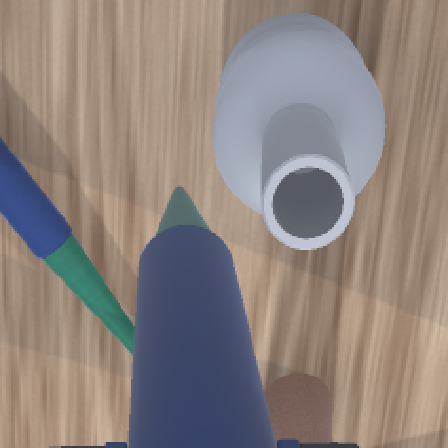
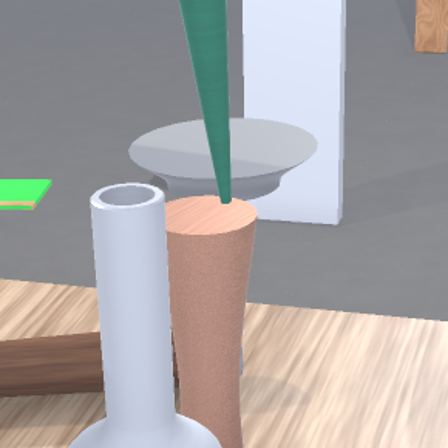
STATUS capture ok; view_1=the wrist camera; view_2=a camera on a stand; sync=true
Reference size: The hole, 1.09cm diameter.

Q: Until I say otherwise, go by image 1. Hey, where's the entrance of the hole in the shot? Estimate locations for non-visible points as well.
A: (307, 203)
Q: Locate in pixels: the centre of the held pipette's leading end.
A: (179, 192)
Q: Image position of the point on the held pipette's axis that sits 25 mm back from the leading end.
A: (182, 228)
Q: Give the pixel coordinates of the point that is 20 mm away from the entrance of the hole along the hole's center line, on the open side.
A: (312, 236)
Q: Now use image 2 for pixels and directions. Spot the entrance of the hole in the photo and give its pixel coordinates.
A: (127, 195)
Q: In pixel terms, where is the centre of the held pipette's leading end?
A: (226, 202)
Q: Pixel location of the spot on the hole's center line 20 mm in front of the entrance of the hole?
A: (120, 93)
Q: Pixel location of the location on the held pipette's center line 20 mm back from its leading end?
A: (214, 98)
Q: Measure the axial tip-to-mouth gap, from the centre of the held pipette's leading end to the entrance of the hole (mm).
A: 0
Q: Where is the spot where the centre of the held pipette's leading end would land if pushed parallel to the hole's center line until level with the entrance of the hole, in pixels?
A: (226, 203)
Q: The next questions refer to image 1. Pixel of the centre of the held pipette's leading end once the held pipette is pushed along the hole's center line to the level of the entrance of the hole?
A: (179, 192)
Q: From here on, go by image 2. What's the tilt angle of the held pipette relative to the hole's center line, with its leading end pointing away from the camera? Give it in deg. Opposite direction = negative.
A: 0
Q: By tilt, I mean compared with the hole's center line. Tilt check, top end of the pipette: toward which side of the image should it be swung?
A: Right
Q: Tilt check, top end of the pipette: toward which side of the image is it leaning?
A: Left
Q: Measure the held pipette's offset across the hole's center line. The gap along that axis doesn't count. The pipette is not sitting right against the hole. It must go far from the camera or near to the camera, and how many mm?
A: Far from the camera, by 7 mm.
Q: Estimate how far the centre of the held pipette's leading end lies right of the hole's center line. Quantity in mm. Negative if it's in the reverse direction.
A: 19
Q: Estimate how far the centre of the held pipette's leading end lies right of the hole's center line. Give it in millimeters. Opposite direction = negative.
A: 19
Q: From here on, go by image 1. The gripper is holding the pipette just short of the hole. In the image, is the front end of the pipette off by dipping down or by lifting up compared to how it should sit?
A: down
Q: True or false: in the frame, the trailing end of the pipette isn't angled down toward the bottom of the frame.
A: True
